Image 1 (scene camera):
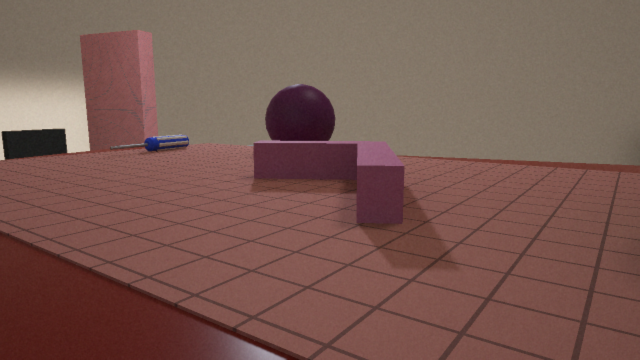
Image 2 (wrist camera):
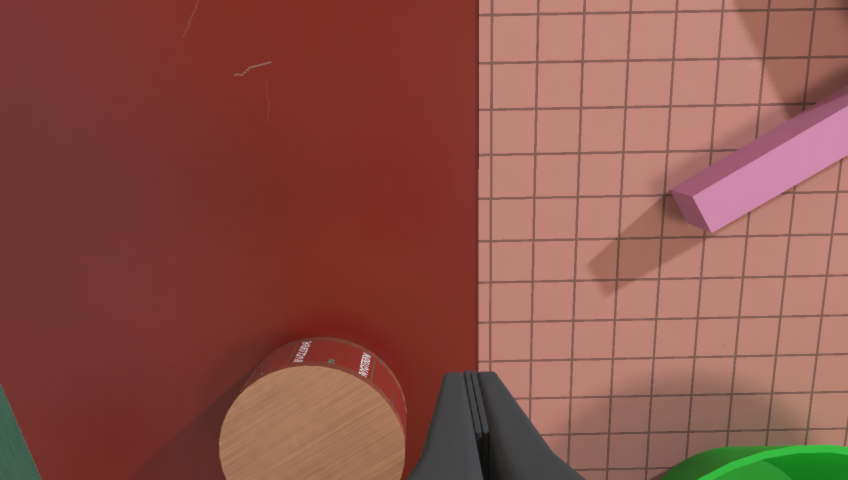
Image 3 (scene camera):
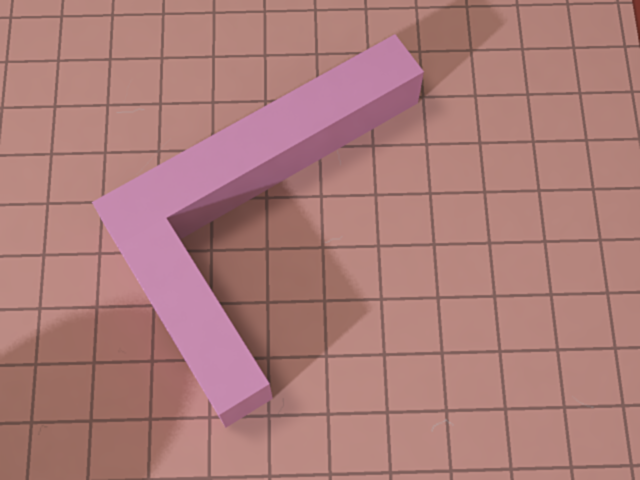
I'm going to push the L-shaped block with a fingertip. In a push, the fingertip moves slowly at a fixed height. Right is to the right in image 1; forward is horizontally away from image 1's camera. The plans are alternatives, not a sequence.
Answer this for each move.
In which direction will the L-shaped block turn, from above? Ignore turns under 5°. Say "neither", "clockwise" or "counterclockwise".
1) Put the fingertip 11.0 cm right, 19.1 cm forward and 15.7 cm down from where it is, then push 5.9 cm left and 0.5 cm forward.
counterclockwise
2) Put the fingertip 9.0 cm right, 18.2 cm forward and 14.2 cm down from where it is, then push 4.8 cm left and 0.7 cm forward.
neither
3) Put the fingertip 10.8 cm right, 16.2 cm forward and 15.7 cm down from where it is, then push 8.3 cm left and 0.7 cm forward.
clockwise
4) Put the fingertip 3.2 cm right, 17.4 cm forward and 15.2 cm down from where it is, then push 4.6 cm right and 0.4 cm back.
counterclockwise
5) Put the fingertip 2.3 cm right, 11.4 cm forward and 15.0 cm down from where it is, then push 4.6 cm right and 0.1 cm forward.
counterclockwise
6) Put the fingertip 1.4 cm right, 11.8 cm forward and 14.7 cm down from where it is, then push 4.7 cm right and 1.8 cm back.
counterclockwise
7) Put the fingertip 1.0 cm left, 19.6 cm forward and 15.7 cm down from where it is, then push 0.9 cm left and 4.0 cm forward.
clockwise
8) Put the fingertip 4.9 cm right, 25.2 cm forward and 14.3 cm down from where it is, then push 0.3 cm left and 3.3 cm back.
neither
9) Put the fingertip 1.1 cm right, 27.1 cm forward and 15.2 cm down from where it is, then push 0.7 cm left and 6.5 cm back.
counterclockwise
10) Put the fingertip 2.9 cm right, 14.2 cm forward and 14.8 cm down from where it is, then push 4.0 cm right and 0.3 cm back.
counterclockwise
